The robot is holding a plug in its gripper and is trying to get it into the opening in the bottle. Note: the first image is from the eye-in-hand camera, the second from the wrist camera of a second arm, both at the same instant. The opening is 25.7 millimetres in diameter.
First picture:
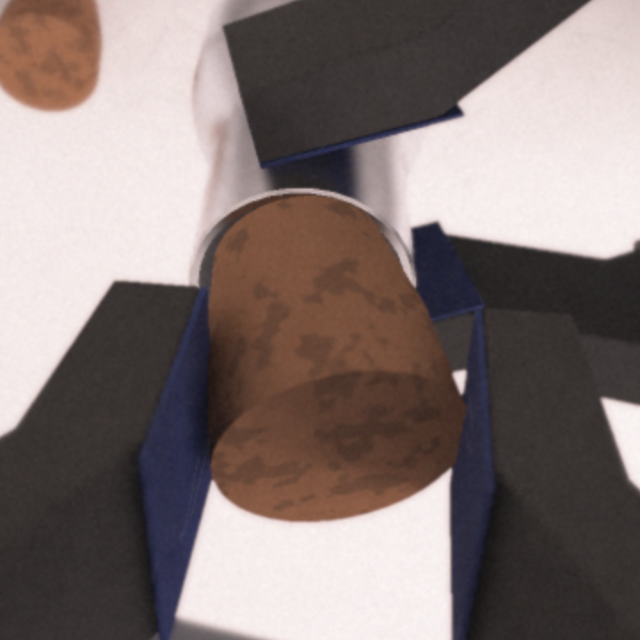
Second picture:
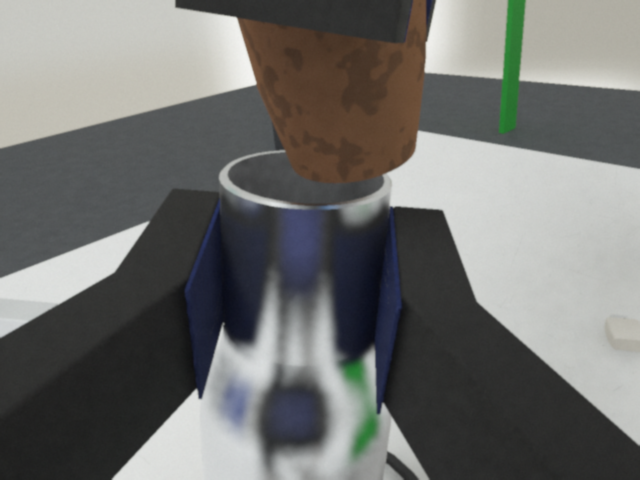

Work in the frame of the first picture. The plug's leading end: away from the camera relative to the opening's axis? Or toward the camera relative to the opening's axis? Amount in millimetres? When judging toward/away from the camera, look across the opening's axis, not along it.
toward, 7 mm

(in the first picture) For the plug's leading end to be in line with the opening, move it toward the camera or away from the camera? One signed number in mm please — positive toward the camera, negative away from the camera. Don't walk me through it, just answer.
-7

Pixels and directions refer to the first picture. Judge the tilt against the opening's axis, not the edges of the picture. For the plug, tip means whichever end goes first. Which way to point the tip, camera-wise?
Away from the camera.

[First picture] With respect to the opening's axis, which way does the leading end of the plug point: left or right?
left

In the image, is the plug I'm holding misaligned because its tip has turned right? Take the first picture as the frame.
No

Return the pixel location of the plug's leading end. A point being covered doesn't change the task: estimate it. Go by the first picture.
(299, 261)

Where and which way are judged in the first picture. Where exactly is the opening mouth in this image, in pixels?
(302, 289)

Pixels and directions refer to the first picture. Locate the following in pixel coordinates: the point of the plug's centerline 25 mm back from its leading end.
(339, 437)

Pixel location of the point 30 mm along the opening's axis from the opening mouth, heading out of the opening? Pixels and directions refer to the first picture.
(293, 466)

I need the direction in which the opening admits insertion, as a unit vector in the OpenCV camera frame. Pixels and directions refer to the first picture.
[0.00, -0.66, 0.75]

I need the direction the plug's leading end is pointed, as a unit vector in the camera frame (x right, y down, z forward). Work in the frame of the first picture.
[-0.19, -0.78, 0.60]

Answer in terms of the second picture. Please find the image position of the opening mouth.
(306, 174)

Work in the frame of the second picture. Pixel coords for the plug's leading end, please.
(352, 152)

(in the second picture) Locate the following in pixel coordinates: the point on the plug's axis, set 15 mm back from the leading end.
(338, 57)

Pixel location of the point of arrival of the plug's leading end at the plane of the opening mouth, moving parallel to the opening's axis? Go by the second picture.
(350, 179)

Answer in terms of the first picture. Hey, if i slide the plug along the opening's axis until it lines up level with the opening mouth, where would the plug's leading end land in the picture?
(300, 239)

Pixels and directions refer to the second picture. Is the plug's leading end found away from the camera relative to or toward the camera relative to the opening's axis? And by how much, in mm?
toward, 1 mm

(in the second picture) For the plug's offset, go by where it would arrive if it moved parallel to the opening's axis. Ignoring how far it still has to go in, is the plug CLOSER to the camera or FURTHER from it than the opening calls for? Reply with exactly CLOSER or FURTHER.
CLOSER
